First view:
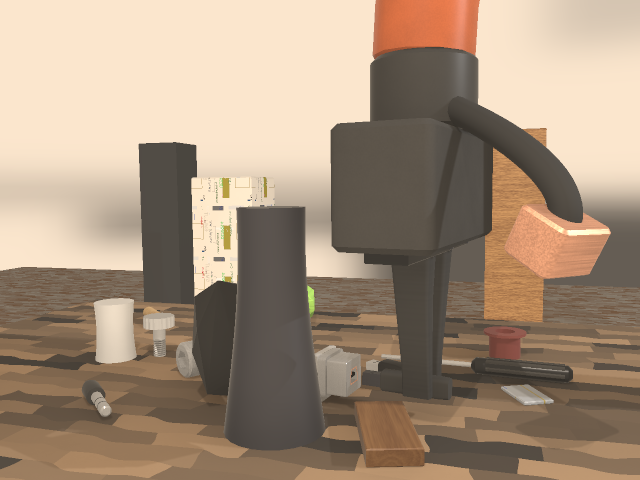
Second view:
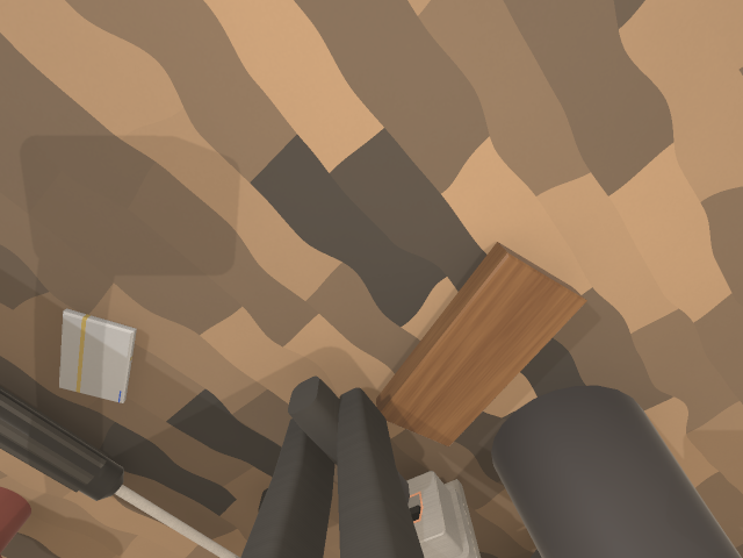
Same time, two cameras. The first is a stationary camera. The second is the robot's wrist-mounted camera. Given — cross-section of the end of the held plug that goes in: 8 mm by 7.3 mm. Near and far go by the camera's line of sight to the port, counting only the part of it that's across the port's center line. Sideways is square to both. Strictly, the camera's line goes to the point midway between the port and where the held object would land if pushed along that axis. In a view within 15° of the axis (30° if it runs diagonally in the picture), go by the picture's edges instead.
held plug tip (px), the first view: (364, 376)
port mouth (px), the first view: (353, 375)
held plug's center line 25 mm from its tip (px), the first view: (403, 382)
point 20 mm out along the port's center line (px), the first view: (384, 379)
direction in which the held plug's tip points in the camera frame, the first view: [-0.89, -0.03, 0.45]
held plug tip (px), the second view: (399, 498)
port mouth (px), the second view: (409, 510)
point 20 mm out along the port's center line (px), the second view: (378, 476)
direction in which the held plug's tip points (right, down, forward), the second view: [0.52, 0.76, 0.39]
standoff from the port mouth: 7 mm
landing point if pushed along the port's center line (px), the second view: (409, 509)
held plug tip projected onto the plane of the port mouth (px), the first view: (353, 375)
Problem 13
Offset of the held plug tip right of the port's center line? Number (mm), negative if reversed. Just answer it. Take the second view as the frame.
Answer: 0
